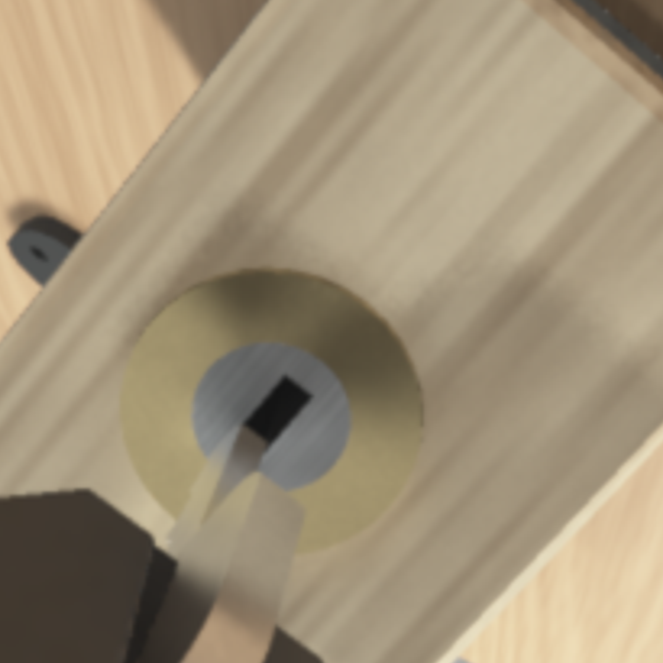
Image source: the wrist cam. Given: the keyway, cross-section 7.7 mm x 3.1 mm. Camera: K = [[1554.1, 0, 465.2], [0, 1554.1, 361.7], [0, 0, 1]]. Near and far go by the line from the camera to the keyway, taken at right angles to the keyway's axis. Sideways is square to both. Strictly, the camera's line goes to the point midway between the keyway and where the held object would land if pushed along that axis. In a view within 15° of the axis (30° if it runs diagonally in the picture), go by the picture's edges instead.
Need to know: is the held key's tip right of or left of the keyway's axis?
left

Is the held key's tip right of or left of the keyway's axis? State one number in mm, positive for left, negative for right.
2

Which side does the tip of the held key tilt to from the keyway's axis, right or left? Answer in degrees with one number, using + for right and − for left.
0

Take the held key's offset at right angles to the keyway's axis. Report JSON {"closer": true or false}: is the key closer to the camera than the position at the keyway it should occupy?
{"closer": false}

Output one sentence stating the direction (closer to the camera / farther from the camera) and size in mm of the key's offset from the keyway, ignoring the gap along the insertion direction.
The key is 4 mm farther from the camera.
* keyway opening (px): (271,418)
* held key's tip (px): (233,450)
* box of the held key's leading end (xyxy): [213, 432, 253, 469]
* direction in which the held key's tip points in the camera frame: [0.02, -0.33, 0.94]

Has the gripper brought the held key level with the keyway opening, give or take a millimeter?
yes
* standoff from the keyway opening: 0 mm
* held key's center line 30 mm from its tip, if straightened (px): (163,620)
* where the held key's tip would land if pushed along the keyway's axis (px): (233,449)
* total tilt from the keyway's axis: 1°
